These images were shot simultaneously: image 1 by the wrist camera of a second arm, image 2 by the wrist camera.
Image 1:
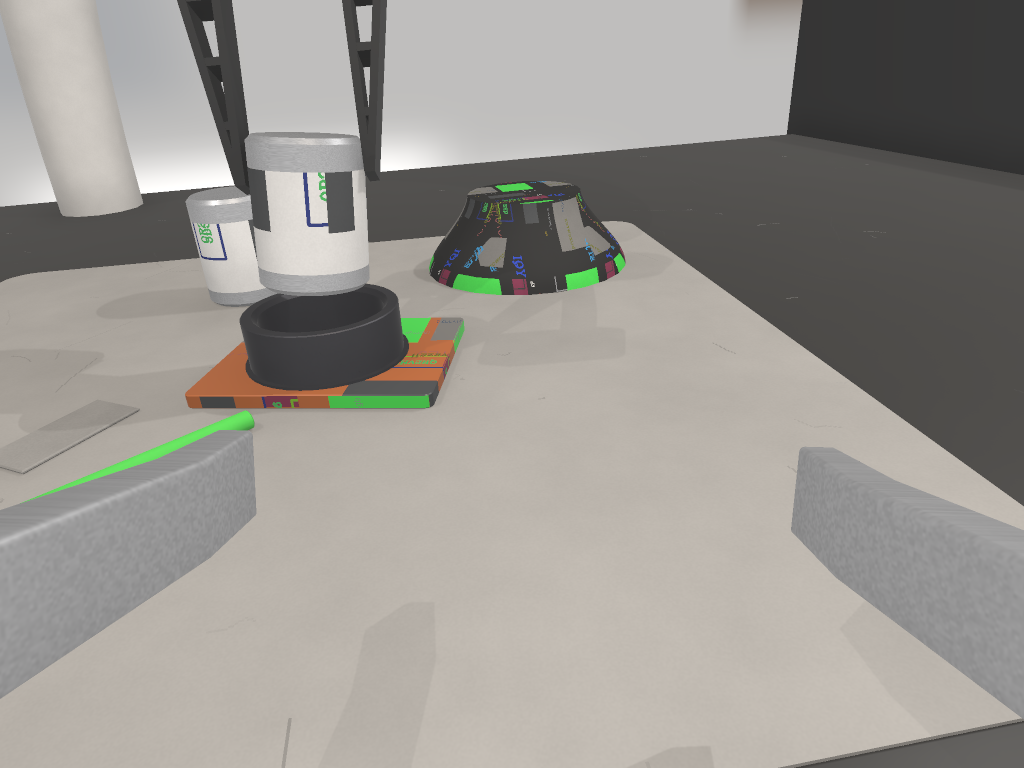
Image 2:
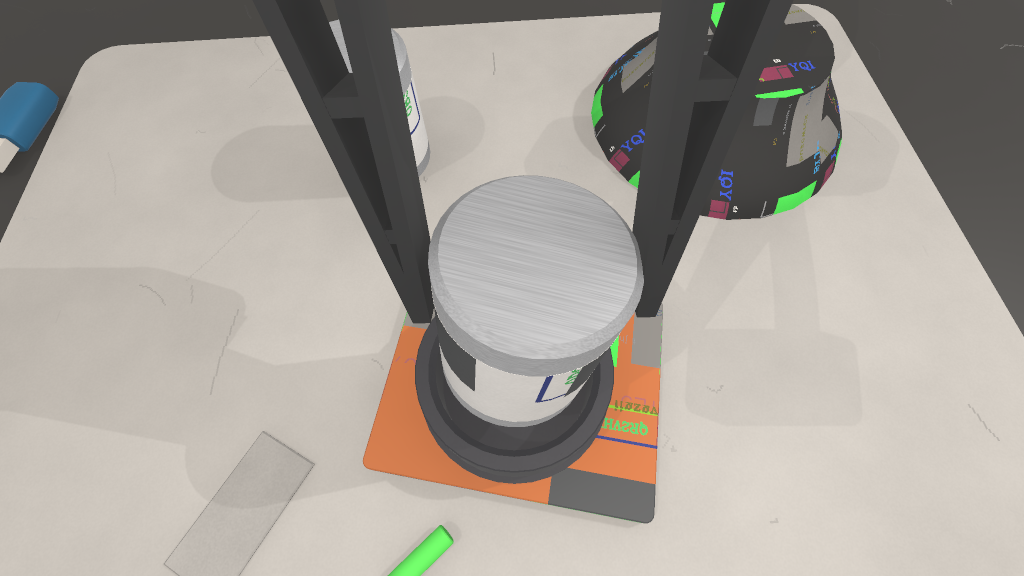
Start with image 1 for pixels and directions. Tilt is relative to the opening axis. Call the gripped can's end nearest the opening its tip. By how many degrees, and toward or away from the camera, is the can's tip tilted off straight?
2 degrees, toward the camera.
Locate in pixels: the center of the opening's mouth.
(320, 306)
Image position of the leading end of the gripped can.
(316, 283)
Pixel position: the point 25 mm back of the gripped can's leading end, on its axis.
(311, 220)
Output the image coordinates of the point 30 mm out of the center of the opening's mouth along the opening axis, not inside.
(307, 234)
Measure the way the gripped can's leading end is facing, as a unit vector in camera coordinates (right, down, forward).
[-0.04, 0.92, 0.38]
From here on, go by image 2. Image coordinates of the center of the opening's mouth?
(514, 365)
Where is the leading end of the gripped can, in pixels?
(514, 356)
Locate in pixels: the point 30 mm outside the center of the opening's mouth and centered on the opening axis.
(513, 333)
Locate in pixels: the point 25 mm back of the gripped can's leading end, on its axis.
(522, 320)
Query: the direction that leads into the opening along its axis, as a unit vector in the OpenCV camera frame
[0.01, 0.43, 0.90]
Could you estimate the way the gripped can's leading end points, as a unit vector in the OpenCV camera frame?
[-0.08, 0.49, 0.87]
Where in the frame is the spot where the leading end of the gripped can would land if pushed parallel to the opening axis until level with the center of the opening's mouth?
(514, 365)
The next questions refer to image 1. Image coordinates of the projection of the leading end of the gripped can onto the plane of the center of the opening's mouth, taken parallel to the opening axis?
(320, 306)
